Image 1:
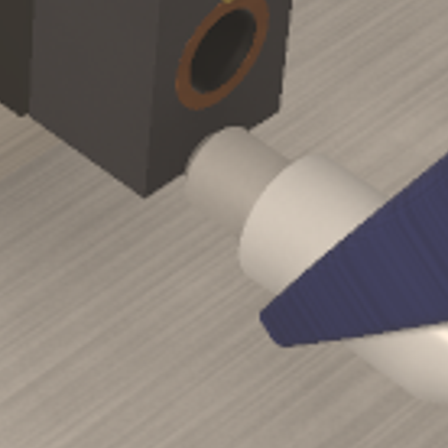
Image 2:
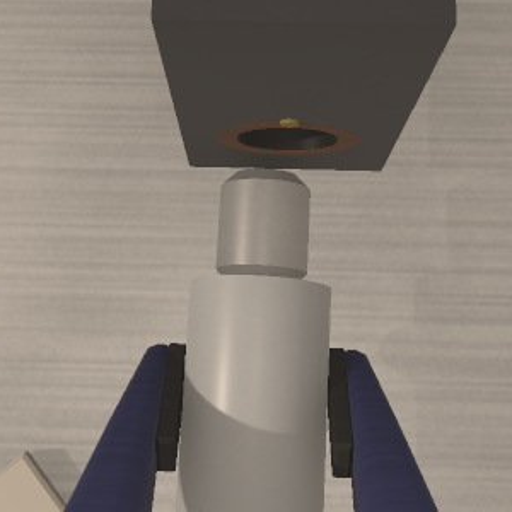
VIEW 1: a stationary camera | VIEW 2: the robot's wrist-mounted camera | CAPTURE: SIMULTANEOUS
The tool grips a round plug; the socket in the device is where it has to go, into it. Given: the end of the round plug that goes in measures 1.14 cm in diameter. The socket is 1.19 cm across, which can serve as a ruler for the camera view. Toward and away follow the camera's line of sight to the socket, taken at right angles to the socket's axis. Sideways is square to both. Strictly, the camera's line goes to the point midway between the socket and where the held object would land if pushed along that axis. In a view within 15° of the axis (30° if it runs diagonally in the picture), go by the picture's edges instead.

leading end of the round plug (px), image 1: (208, 159)
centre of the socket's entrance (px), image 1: (222, 50)
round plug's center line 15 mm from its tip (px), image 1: (295, 220)
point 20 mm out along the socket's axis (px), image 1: (346, 132)
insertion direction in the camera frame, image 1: [-0.70, -0.46, 0.55]
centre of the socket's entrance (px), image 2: (287, 139)
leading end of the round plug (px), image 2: (266, 175)
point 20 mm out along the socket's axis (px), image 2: (284, 315)
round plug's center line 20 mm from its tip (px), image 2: (258, 334)
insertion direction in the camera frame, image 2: [0.03, -0.97, 0.25]
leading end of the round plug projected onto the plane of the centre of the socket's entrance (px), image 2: (266, 166)
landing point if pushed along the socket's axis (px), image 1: (200, 154)

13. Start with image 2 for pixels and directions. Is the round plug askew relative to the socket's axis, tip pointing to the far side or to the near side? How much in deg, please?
2° to the far side

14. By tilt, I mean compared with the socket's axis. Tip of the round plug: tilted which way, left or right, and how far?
2° to the right

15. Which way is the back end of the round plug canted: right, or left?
It's canted left.

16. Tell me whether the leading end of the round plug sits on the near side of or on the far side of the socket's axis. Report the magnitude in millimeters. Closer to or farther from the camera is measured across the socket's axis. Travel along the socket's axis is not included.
15.6 mm to the far side

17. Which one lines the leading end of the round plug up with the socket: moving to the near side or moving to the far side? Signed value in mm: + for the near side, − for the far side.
15.6
